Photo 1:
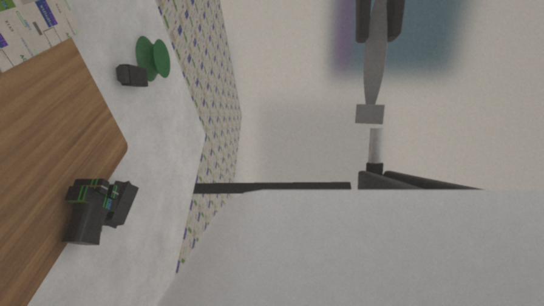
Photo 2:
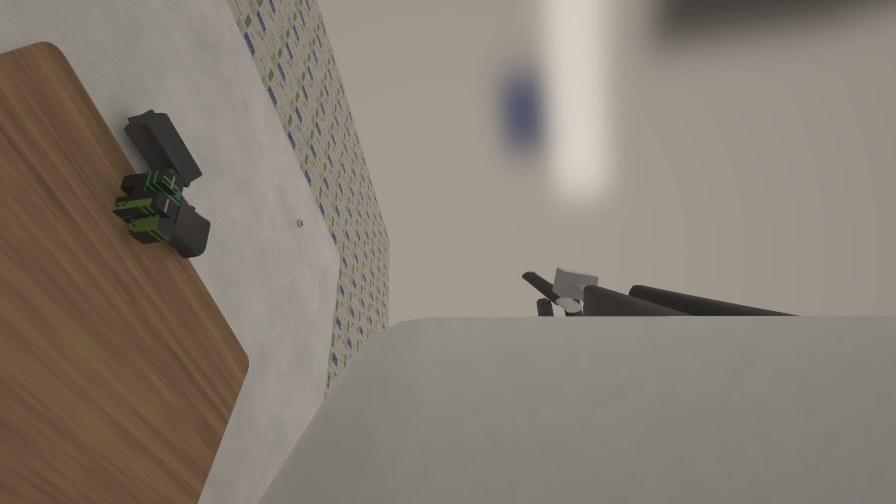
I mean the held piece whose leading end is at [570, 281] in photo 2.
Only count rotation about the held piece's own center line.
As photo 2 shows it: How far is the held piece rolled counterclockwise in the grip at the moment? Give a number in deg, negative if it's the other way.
-10

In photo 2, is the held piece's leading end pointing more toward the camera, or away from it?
away
